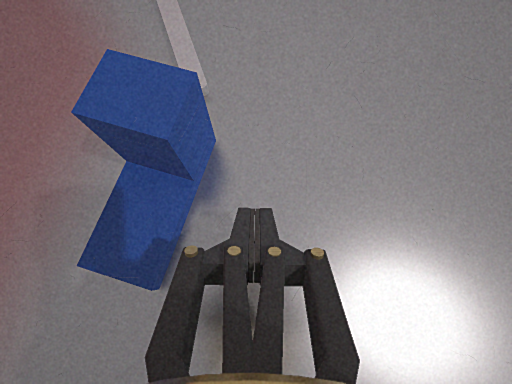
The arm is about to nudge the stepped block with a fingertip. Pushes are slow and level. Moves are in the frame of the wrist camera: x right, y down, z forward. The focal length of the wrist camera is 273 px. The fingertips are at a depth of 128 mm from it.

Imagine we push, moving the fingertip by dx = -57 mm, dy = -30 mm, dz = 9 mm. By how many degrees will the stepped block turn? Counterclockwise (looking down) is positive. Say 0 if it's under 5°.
0

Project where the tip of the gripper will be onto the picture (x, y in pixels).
(141, 155)
